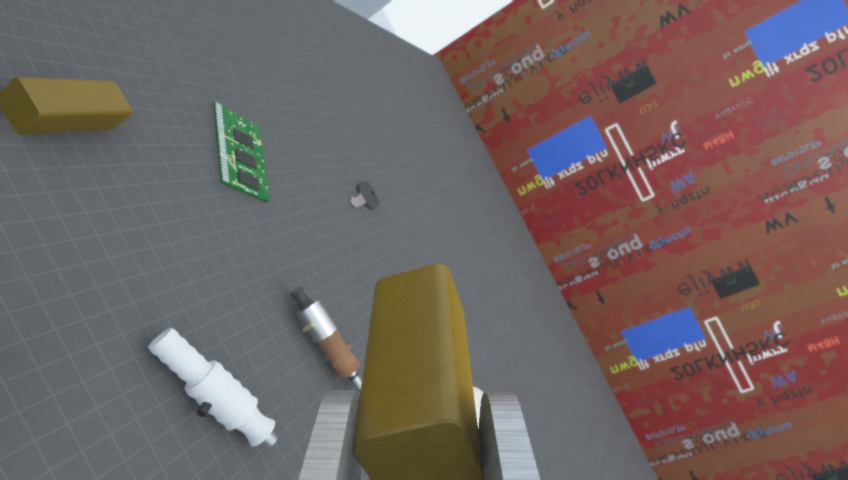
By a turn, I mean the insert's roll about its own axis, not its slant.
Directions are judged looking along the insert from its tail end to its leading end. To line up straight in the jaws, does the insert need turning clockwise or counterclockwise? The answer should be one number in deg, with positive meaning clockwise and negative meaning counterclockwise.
18
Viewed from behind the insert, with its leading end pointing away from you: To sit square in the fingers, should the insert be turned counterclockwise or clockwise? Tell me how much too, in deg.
Clockwise, 18 degrees
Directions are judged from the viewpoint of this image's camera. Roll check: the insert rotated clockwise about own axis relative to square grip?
No
